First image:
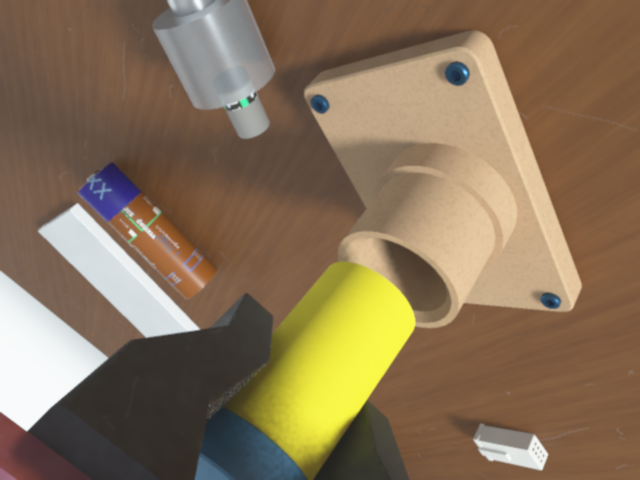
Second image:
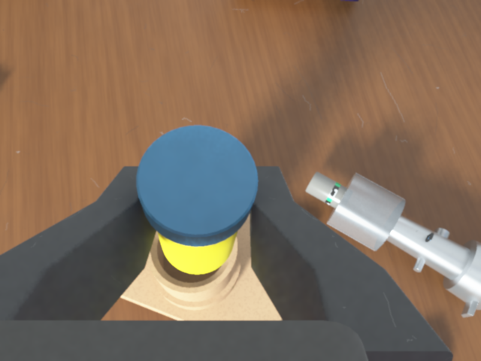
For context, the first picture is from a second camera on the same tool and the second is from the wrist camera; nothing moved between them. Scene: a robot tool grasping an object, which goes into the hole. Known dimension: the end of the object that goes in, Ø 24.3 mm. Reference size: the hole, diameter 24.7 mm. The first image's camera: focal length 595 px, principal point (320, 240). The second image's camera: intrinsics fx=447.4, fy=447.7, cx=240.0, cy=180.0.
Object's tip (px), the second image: (198, 237)
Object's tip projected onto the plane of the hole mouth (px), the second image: (199, 244)
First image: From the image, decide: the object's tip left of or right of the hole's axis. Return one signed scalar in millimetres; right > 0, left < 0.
-3
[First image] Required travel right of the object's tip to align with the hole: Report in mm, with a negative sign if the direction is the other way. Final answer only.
+3
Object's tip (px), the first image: (368, 301)
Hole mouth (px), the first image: (395, 281)
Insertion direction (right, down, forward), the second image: [-0.04, 0.38, 0.92]
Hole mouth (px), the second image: (191, 246)
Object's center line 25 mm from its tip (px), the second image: (198, 214)
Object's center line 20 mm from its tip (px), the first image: (319, 365)
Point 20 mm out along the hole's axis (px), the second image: (187, 230)
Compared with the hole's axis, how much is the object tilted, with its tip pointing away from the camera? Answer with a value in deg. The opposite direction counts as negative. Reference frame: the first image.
+1
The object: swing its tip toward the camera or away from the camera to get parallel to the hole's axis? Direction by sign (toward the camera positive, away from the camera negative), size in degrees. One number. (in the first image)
+1
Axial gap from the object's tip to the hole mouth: 9 mm
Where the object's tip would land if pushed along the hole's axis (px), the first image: (386, 274)
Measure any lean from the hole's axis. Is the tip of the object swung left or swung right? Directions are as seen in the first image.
It's swung right.
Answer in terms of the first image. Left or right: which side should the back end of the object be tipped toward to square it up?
Right
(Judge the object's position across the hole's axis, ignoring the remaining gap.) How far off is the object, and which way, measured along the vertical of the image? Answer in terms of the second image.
1 mm toward the top
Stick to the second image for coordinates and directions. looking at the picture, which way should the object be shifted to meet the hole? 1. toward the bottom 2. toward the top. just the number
1
